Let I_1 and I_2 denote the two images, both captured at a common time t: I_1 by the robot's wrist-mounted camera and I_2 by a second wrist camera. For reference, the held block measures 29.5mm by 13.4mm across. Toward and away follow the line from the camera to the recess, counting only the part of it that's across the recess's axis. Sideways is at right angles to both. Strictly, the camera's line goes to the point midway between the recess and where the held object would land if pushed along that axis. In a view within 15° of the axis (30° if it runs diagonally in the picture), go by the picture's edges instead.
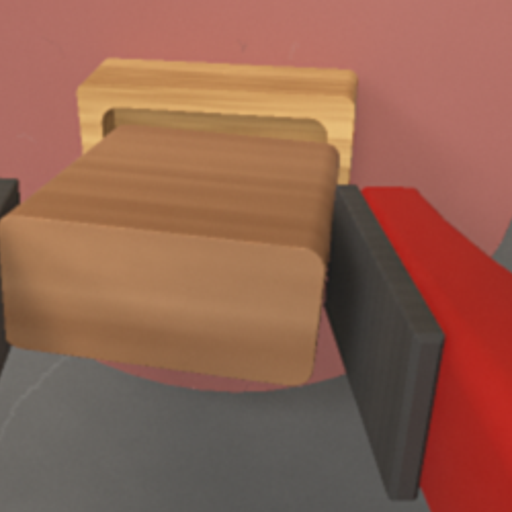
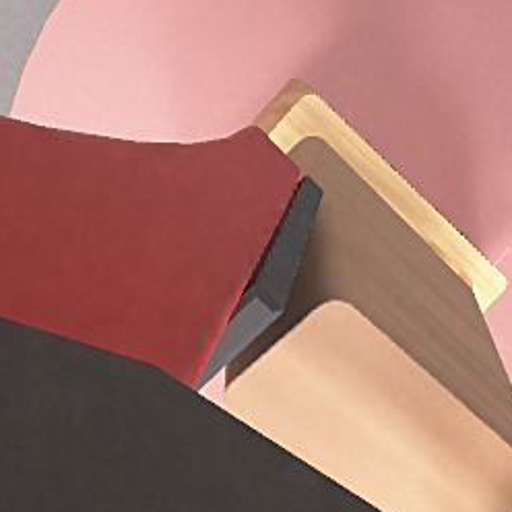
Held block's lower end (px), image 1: [222, 184]
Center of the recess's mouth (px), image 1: [212, 163]
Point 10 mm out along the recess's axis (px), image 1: [197, 196]
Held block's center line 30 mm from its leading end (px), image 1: [170, 273]
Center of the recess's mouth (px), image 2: [362, 255]
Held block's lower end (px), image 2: [360, 255]
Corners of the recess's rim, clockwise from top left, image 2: [311, 128], [480, 286], [405, 362], [229, 220]
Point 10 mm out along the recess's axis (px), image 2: [380, 285]
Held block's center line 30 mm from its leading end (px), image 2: [391, 403]
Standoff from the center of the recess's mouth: 5.2 mm
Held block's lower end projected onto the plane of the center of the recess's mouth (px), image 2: [352, 241]
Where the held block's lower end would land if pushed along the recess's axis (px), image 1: [228, 167]

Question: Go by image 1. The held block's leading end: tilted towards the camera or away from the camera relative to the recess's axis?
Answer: Away

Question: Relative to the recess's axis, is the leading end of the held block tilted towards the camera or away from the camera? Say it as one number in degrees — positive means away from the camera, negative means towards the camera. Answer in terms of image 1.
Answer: 9

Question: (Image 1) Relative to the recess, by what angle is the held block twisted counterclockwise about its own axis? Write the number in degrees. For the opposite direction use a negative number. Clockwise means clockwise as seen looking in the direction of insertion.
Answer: -2

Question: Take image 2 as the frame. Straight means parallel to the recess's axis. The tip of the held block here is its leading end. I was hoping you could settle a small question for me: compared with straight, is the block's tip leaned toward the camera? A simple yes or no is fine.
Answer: Yes

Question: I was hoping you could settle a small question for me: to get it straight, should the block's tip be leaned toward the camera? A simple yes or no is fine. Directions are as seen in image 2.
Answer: No
